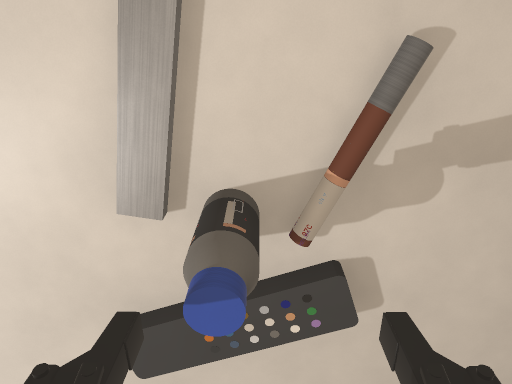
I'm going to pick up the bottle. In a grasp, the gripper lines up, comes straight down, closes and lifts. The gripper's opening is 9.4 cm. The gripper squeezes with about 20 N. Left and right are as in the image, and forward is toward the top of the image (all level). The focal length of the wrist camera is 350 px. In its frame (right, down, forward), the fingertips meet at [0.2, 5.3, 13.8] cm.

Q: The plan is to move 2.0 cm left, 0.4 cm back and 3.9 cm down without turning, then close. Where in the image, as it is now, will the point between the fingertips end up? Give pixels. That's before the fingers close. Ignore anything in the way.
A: [220, 274]

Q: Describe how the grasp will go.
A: It's held firmly, and lifts cleanly.

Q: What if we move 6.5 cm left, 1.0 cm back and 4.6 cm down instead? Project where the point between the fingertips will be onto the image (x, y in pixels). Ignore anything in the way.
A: [138, 274]
